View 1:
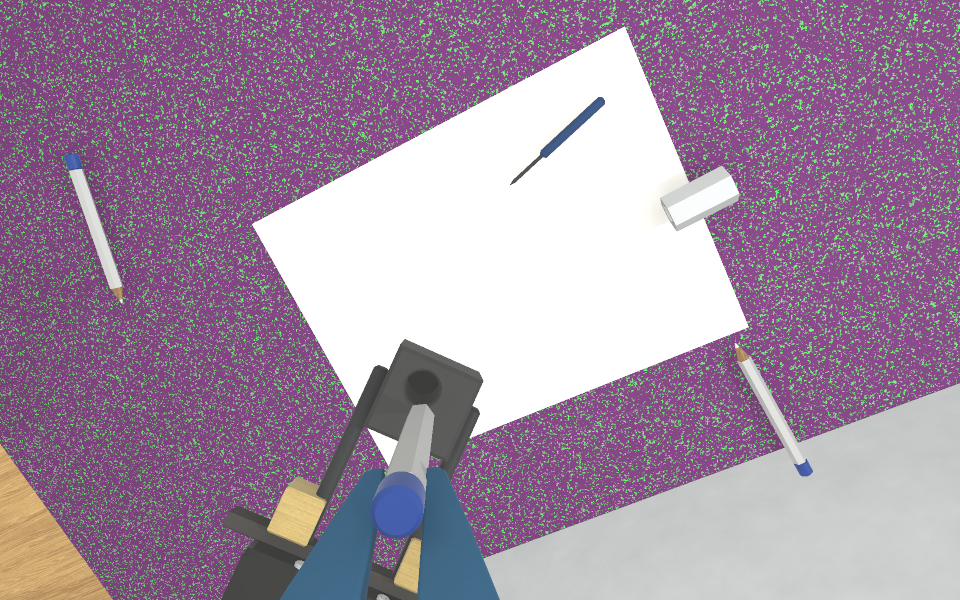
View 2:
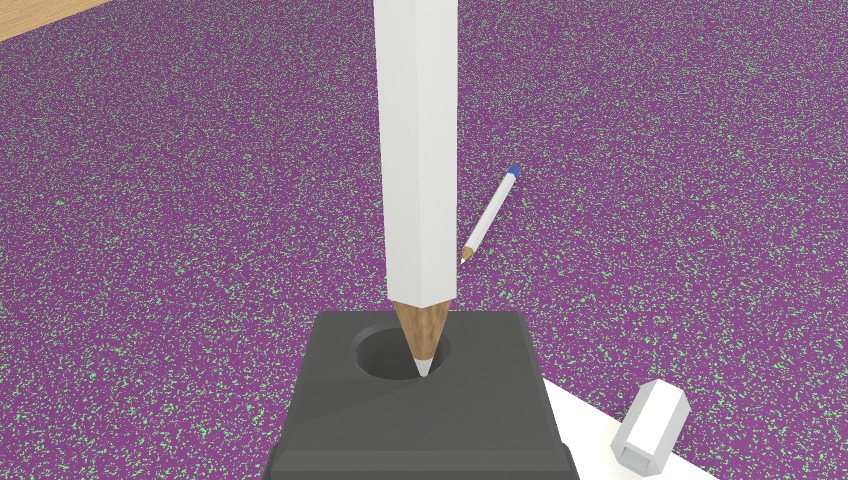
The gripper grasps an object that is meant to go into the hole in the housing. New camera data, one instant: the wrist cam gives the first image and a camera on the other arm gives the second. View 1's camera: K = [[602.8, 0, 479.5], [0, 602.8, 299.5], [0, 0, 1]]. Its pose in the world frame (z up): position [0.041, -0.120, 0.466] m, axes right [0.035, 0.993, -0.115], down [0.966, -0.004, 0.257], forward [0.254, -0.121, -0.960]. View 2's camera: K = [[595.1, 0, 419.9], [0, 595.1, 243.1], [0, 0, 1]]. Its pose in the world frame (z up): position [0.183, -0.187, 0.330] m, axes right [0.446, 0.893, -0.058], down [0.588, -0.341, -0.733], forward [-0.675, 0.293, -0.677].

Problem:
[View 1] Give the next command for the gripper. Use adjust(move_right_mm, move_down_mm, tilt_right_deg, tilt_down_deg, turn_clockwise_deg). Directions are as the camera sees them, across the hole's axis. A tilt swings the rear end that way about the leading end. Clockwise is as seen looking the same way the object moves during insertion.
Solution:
adjust(-0.1, -8.2, 0, 2, 0)
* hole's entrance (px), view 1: (421, 388)
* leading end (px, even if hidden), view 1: (422, 410)
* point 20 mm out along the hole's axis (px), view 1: (420, 397)
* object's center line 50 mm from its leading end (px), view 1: (415, 437)
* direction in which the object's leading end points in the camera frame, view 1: [-0.06, 0.02, 1.00]
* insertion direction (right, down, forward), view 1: [-0.06, -0.01, 1.00]
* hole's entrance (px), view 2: (400, 347)
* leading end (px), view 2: (423, 374)
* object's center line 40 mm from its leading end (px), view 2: (417, 72)
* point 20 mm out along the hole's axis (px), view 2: (397, 223)
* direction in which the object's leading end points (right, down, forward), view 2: [0.02, 0.92, 0.40]
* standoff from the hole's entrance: 0.8 mm
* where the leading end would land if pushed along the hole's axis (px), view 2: (423, 379)
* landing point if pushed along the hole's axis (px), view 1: (422, 410)
